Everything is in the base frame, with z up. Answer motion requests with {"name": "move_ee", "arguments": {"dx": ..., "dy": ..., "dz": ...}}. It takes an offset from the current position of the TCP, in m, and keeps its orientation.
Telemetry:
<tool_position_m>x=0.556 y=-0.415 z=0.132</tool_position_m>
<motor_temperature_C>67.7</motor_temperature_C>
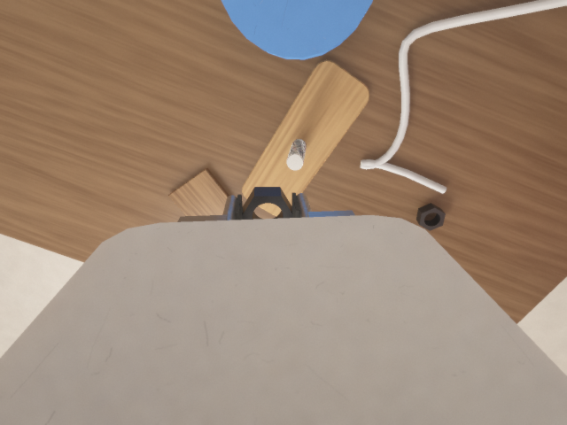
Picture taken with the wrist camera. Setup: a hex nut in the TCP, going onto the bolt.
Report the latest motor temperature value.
67.7 C
